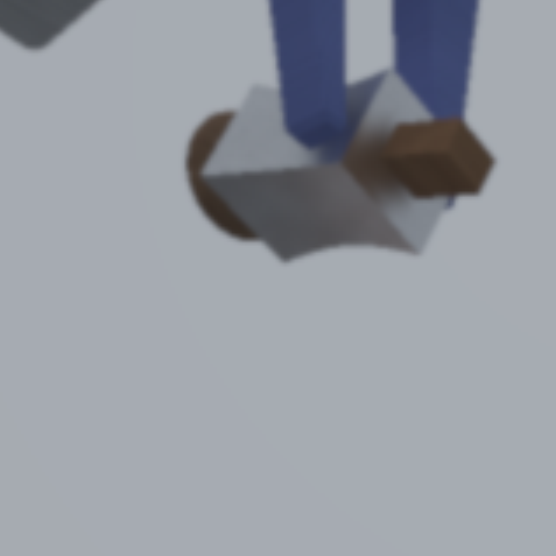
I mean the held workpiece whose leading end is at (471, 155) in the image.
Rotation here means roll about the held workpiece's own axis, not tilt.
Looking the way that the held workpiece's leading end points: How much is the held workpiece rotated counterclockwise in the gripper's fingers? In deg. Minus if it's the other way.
+12
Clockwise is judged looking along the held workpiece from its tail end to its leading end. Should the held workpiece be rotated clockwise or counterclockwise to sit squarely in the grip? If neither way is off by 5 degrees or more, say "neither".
Clockwise
